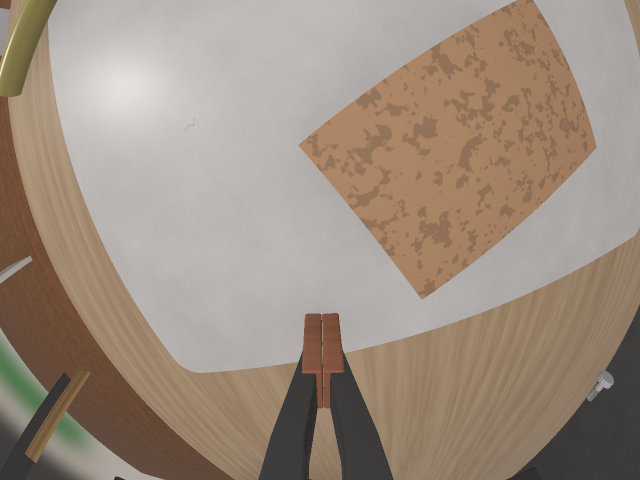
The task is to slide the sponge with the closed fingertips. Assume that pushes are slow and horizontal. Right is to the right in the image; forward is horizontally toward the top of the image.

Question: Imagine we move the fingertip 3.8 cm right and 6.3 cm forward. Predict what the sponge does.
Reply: It slides along with almost no turn.
